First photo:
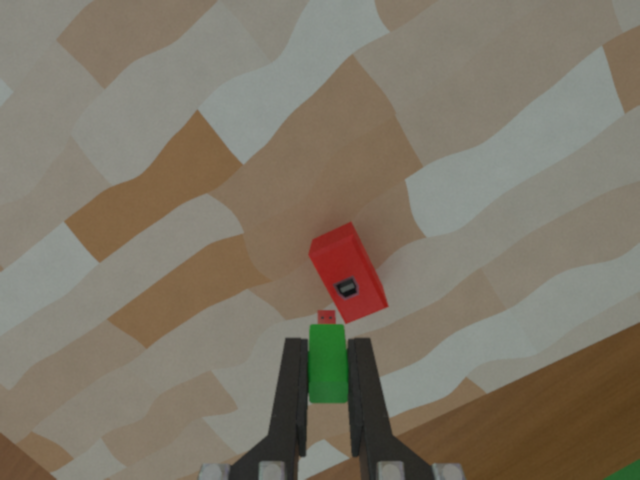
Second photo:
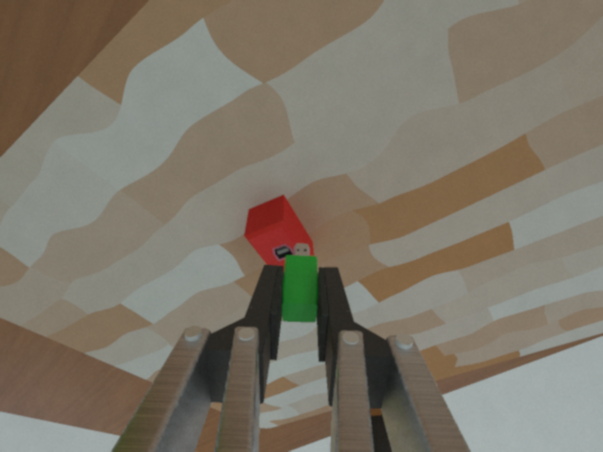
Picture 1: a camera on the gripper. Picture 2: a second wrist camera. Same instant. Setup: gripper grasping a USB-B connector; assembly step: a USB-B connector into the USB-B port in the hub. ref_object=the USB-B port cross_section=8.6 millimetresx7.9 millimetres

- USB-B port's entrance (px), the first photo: (347, 288)
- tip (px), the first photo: (326, 316)
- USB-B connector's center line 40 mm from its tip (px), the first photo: (328, 389)
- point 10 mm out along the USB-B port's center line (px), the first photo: (347, 298)
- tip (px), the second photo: (301, 249)
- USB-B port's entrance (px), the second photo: (283, 252)
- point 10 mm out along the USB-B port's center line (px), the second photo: (282, 265)
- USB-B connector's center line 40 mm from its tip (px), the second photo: (299, 310)
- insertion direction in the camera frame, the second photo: [-0.03, -0.63, 0.77]
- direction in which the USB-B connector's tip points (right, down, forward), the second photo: [0.02, -0.53, 0.85]
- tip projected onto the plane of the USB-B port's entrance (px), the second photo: (301, 238)
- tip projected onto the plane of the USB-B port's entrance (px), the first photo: (326, 307)
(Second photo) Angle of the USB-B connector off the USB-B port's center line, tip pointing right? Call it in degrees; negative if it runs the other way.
3
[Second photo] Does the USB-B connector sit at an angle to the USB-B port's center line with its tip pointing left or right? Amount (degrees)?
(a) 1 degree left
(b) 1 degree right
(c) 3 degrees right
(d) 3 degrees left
c
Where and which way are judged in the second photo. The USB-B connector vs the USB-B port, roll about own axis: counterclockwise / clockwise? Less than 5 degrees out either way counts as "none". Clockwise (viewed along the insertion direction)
clockwise
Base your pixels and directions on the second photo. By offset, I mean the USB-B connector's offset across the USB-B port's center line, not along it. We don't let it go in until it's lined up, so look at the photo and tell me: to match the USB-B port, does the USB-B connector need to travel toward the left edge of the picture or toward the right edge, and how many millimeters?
Toward the left edge, 9.7 mm
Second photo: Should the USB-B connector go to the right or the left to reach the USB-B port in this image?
The left
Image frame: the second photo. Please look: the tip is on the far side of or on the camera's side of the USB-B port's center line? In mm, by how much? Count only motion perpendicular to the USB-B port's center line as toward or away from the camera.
camera's side, 9.9 mm
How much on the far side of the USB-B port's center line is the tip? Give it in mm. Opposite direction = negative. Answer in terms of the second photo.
-9.9
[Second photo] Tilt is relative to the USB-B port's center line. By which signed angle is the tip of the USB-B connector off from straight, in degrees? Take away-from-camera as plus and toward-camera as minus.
+7°
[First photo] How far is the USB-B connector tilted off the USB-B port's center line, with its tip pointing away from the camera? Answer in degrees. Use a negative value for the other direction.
-7
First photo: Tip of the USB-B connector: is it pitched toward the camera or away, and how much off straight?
Toward, 7°
